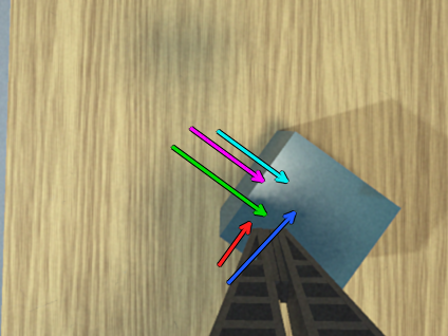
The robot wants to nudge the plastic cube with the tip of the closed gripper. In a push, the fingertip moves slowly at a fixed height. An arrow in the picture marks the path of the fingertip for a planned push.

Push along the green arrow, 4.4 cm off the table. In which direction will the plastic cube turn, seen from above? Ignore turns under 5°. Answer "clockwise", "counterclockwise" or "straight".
counterclockwise
